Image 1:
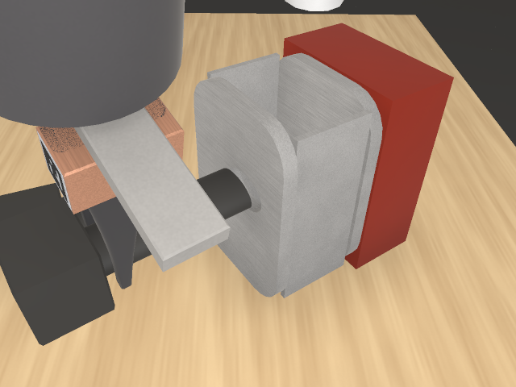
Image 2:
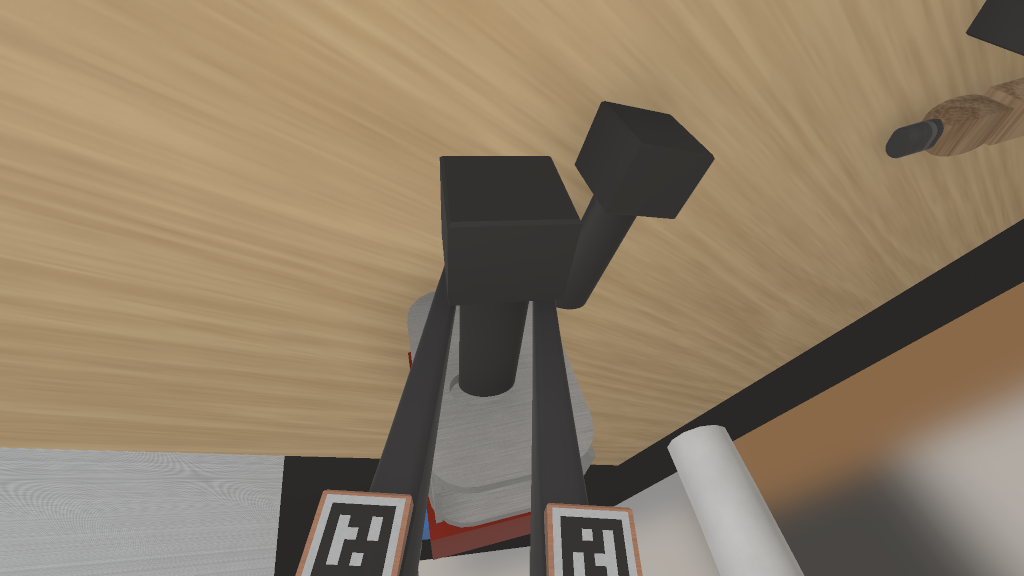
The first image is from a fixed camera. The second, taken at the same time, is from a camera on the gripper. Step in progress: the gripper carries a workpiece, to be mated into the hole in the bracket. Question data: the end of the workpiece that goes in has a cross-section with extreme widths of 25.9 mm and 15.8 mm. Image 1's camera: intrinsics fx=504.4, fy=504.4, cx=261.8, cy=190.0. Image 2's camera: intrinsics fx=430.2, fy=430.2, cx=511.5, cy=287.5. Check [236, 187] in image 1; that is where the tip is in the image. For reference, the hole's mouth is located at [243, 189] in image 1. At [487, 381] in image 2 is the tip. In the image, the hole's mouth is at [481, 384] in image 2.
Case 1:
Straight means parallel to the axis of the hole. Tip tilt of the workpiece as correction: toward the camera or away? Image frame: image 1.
As correction, the tip should be tilted 2° away from the camera.

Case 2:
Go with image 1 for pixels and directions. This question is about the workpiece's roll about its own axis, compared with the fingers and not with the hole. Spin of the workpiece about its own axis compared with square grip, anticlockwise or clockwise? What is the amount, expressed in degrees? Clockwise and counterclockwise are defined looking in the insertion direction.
Anticlockwise, 11°

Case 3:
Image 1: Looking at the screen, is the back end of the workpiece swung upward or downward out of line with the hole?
downward

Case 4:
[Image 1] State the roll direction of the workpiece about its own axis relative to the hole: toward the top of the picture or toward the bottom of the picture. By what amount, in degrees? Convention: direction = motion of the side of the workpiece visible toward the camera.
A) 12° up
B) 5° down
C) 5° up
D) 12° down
B

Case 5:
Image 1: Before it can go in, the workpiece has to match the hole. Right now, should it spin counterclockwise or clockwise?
counterclockwise

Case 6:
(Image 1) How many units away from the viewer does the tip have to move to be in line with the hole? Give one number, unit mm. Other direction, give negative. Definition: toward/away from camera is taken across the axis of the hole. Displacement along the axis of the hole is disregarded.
-1.6

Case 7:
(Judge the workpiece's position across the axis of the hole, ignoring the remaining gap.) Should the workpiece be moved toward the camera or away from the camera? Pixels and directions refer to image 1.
toward the camera
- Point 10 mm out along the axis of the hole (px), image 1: [225, 197]
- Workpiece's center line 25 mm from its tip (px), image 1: [189, 208]
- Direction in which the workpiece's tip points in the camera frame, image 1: [0.82, -0.38, 0.43]
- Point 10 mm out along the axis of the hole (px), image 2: [482, 372]
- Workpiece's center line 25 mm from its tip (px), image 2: [490, 348]
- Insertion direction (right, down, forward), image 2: [-0.10, 0.68, 0.73]
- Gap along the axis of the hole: 2.5 mm
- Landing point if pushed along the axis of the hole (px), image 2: [486, 384]
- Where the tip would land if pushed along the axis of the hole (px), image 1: [240, 186]
